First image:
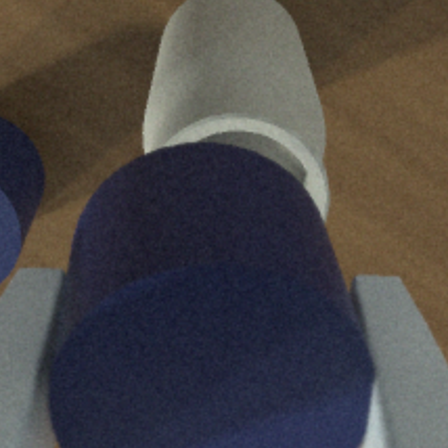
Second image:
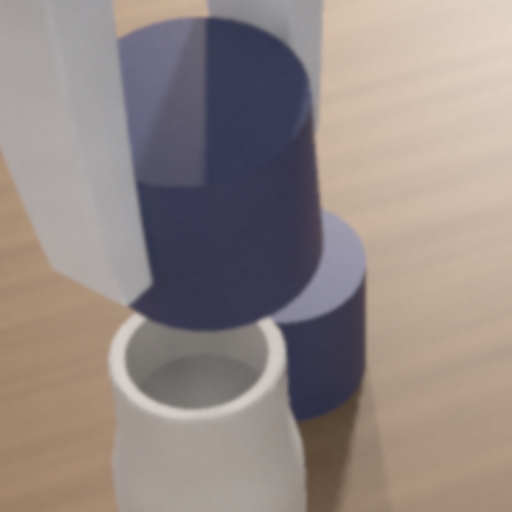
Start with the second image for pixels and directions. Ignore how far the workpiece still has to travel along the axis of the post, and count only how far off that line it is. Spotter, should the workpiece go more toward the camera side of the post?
Yes
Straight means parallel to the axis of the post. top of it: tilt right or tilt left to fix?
right
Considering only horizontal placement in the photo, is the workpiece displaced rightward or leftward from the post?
It's displaced rightward.
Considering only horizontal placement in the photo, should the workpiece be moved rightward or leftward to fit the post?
It should be moved leftward.
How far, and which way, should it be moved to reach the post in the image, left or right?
4.1 mm left
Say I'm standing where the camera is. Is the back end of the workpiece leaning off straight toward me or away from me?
Toward
